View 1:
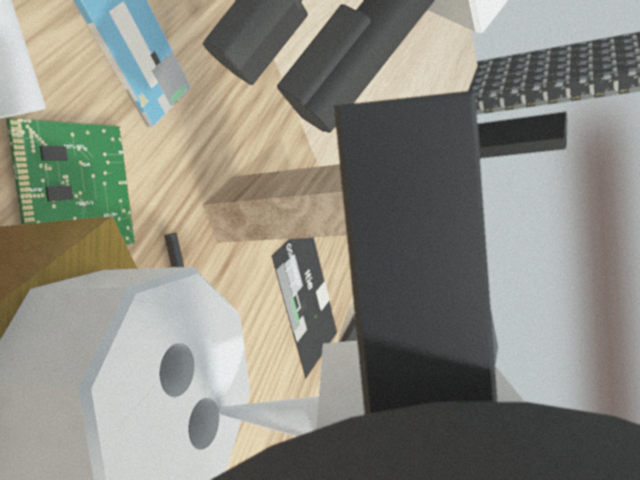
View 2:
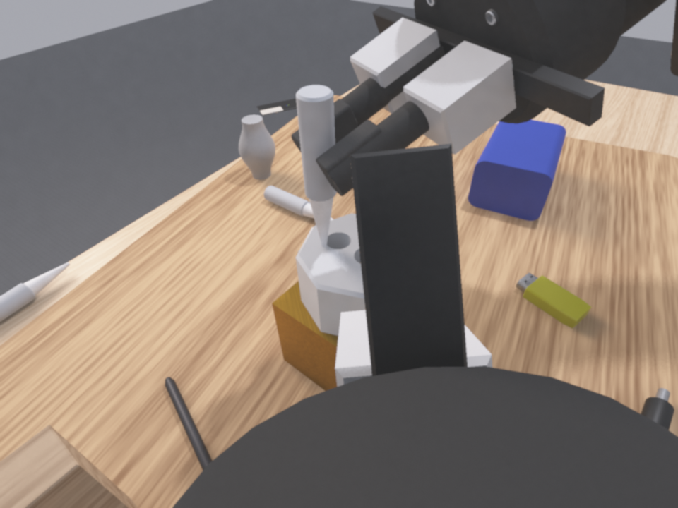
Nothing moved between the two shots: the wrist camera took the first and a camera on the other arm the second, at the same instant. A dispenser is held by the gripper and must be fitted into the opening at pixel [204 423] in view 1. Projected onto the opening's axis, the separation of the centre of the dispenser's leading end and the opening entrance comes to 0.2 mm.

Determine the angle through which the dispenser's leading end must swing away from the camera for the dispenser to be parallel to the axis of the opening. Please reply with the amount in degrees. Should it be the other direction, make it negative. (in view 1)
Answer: 0
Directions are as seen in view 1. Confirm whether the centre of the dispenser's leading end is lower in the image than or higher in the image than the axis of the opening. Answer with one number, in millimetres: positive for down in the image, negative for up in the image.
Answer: -3
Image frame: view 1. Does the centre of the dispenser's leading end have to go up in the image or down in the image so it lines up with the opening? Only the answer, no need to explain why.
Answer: Down
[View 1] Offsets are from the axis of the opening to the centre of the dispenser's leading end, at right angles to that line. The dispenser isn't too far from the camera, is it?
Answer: Yes, it is.
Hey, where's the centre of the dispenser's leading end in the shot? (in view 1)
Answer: [222, 410]
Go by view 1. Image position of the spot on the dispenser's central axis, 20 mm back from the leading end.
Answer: [290, 416]
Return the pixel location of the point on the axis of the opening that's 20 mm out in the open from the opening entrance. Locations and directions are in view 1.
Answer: [274, 431]
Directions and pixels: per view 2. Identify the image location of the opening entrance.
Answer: [338, 240]
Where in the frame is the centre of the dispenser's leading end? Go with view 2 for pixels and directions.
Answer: [324, 245]
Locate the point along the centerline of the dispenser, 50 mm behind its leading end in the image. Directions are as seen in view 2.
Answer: [318, 151]
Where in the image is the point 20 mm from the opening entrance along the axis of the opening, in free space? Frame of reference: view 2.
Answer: [336, 207]
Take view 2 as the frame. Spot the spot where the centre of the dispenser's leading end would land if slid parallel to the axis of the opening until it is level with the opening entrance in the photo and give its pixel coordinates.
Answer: [324, 245]
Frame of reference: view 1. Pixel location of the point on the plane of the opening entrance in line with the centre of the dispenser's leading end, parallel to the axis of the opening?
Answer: [222, 410]
